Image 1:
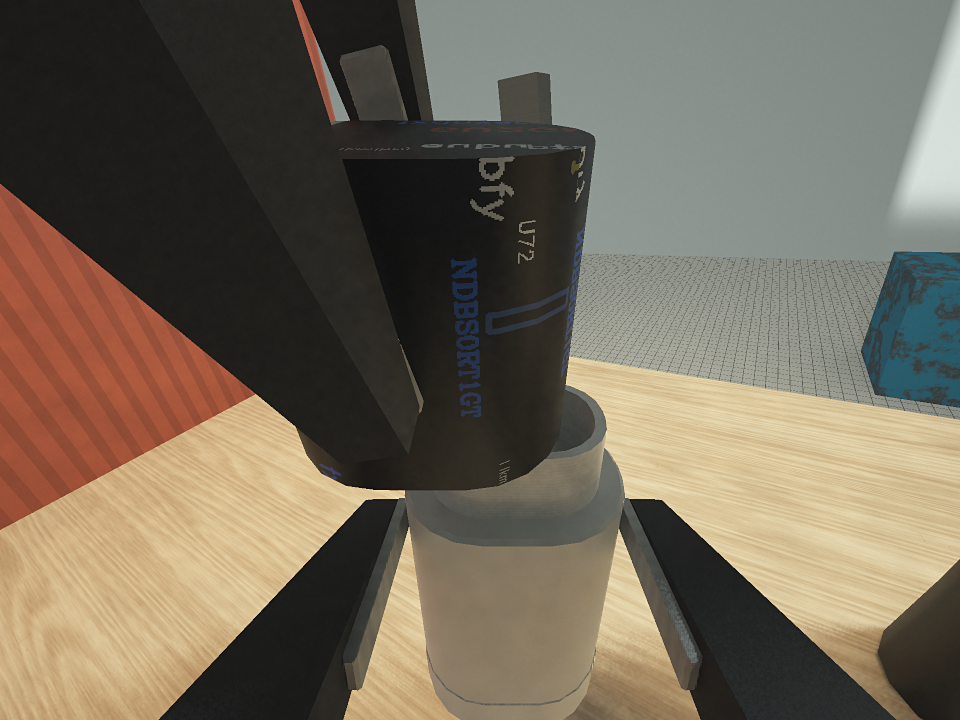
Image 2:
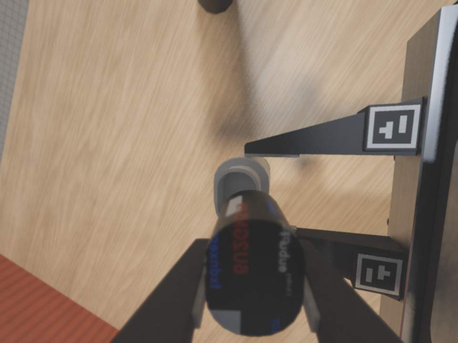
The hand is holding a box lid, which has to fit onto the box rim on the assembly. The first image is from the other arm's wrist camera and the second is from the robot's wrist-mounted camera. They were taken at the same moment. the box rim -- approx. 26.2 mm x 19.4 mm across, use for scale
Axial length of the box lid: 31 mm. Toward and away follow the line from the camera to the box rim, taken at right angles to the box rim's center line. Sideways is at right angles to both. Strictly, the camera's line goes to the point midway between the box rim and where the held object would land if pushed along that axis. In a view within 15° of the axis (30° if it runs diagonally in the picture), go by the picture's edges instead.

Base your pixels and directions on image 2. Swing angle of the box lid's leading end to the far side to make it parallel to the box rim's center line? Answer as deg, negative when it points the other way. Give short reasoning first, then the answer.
Leading end at (250, 227)
30 mm back along its center line: (254, 277)
If it were straight, that would be at (238, 276)
The difference has a component of 5.5 px to the near side
At about 3.57 px/mm, that's 5.5 / 3.57 = 1.5 mm
Its tail end leans asin(1.5 / 30) = 3° that way, so its leading end points to the far side
So: -3

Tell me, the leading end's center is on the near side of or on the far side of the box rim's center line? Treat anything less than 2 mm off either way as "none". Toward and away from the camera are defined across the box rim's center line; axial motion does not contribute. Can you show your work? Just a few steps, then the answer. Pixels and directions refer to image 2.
Image 2: leading end at (250, 227), box rim at (236, 198)
Image 1: leading end at (436, 411), box rim at (515, 414)
Let g be the gap along the axis, d the offset away from image 2's camera, and s the offset to the right in image 2
s ≈ 10.0 mm
In image 2 it looks 6.5 mm out along the axis: 0.31 g + 0.93 d - 0.18 s = 6.5
In image 1 it looks 0.1 mm out along the axis: 0.82 g + 0.19 d - 0.54 s = 0.1
Solving: g = 5.0 mm, d = 7.2 mm
So: far side

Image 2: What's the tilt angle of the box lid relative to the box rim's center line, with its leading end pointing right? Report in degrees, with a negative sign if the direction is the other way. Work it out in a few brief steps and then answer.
Leading end at (250, 227)
30 mm back along its center line: (254, 277)
If it were straight, that would be at (238, 276)
The difference has a component of 15.1 px right
At about 4.08 px/mm, that's 15.1 / 4.08 = 3.7 mm
Its tail end leans asin(3.7 / 30) = 7° that way, so its leading end points left
So: -7

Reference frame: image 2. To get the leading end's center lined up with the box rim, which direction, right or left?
left

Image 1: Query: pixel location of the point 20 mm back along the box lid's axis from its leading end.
(419, 261)

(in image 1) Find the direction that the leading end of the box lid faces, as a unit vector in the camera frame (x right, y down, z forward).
[0.00, 0.82, 0.57]

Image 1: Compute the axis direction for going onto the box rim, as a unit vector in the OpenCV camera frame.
[0.00, 0.89, 0.46]

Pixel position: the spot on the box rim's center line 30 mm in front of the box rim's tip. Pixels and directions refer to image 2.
(217, 227)

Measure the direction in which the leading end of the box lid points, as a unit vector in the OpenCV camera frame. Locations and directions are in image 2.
[0.04, -0.12, 0.99]

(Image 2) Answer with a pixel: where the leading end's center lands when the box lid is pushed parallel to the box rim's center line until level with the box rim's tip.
(251, 222)

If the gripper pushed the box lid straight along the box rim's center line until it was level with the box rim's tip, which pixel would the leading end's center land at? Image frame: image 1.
(439, 443)
